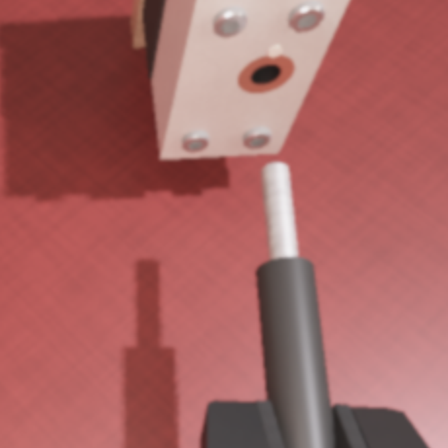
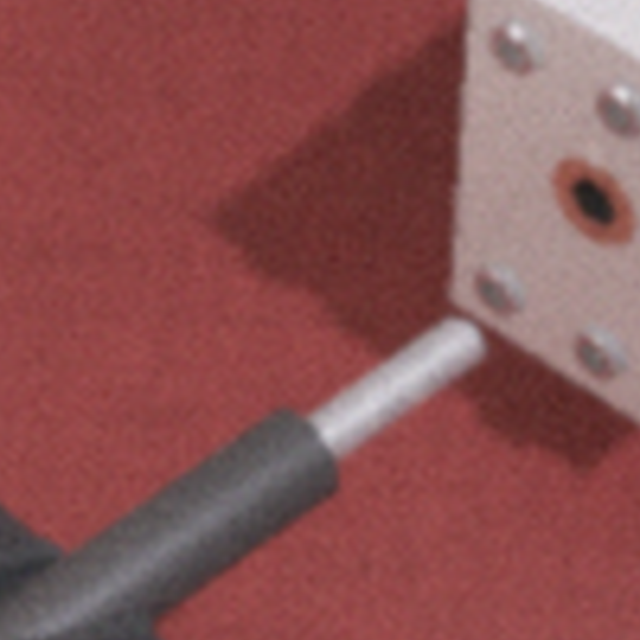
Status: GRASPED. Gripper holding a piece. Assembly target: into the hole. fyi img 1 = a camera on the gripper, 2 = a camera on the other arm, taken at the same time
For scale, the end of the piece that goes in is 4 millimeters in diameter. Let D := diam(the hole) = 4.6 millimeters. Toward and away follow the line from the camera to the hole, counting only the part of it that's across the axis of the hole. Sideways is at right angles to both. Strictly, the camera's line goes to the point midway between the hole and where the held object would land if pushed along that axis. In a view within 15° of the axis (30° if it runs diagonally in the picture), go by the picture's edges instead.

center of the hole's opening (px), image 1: (265, 74)
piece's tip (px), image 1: (273, 167)
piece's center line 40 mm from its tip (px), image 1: (299, 414)
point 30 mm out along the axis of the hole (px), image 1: (297, 236)
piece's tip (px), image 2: (469, 336)
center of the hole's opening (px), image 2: (593, 201)
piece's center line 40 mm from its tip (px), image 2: (89, 603)
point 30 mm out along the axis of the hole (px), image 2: (342, 401)
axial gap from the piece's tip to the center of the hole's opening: 0.015 m
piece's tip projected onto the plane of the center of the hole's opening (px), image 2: (591, 238)
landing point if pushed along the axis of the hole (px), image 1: (259, 92)
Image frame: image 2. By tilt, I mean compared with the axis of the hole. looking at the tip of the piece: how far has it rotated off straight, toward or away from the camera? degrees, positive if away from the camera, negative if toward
-2°
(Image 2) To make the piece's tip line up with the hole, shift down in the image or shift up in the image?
up
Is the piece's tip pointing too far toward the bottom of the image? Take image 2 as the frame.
Yes
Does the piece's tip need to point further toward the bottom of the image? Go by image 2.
No
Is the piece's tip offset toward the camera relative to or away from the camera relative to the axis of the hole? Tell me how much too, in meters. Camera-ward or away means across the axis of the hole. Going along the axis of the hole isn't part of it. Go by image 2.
away, 0.003 m
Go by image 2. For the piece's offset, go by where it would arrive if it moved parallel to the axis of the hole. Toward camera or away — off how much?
3 mm away from the camera.
